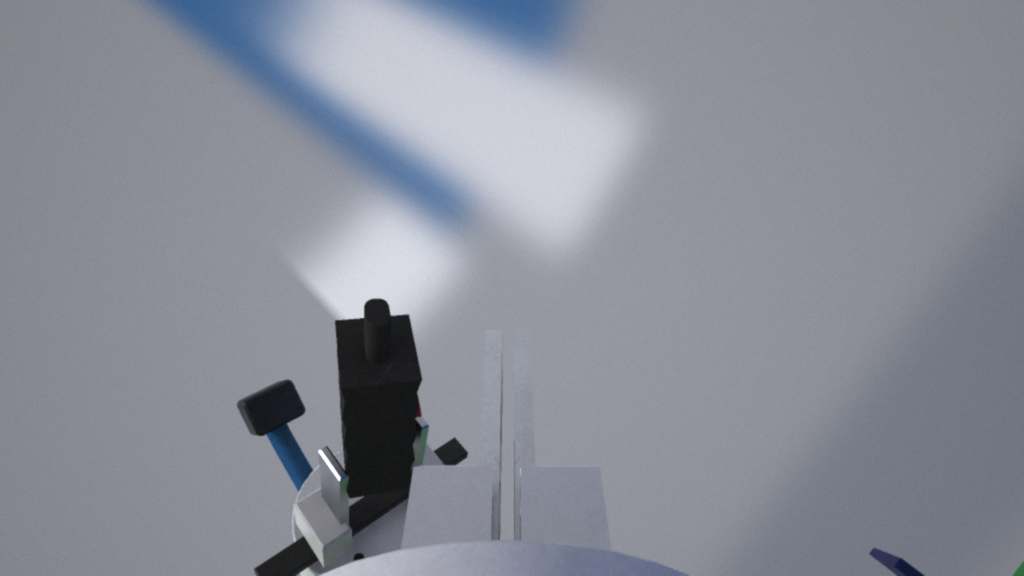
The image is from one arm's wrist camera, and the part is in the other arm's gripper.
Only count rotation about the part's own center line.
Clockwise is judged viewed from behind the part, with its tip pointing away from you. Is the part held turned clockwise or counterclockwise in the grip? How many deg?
27 deg counterclockwise
